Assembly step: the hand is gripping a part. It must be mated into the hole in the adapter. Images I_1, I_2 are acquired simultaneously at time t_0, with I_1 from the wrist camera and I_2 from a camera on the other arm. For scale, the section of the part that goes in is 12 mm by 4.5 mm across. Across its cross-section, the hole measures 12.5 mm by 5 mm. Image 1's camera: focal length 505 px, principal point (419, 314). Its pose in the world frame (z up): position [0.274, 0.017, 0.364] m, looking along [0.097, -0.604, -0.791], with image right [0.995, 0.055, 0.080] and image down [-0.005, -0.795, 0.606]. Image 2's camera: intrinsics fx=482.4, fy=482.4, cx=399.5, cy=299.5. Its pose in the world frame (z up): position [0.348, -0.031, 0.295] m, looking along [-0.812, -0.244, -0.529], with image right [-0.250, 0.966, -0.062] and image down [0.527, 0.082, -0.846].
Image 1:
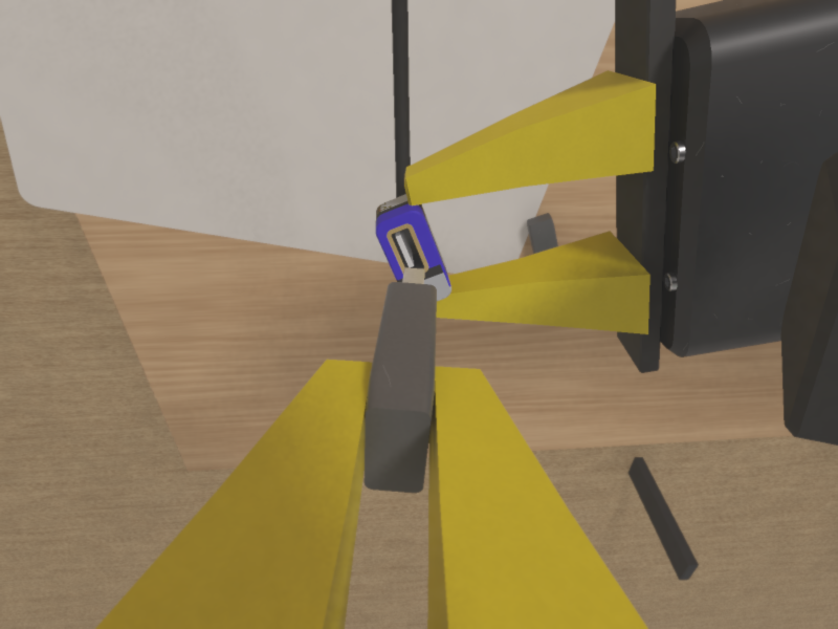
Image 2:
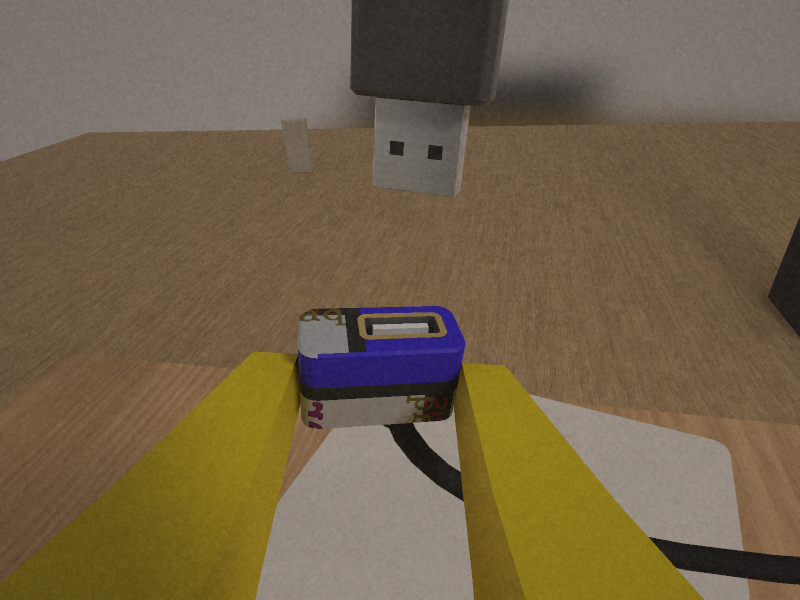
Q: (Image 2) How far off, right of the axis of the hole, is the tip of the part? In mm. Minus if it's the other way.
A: +0.2
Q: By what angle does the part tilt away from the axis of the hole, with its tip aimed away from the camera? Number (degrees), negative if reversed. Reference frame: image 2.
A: -6
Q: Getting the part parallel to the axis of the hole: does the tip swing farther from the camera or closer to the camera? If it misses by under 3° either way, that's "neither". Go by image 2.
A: farther
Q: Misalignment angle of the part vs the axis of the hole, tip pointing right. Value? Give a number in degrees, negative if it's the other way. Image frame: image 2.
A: +1
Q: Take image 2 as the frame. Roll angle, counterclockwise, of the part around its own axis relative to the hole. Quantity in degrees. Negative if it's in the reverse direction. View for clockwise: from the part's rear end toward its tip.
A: -25
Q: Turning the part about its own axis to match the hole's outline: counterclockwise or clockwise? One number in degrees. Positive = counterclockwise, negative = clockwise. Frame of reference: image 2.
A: +25
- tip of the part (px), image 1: (413, 292)
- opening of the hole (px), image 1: (408, 251)
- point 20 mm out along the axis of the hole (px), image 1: (412, 285)
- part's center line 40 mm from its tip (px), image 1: (399, 416)
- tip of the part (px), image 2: (416, 189)
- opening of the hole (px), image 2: (401, 325)
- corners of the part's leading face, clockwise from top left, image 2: (371, 187), (380, 181), (460, 191), (455, 198)
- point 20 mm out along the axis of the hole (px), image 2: (412, 215)
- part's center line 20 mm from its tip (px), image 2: (429, 28)
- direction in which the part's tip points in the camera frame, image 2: [-0.07, 0.89, 0.44]
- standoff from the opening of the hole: 23.9 mm
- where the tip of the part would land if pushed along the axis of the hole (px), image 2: (402, 325)
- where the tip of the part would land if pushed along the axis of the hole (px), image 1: (408, 251)
